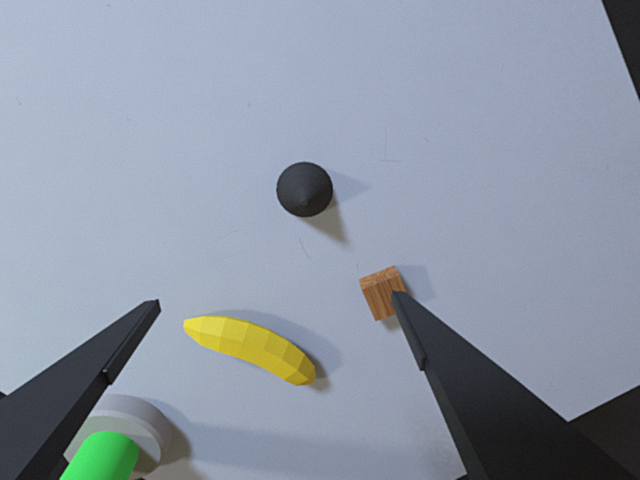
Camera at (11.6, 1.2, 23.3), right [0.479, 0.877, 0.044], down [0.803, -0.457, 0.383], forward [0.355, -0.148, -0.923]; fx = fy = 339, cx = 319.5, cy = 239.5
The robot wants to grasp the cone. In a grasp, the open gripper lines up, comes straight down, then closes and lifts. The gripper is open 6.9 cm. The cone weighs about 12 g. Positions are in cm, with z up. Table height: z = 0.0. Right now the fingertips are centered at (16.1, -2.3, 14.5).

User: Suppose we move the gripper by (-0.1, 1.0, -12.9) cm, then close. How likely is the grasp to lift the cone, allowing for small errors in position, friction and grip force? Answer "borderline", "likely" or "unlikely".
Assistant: unlikely

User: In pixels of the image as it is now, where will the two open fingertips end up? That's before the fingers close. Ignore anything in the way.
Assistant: (250, 185) and (357, 182)
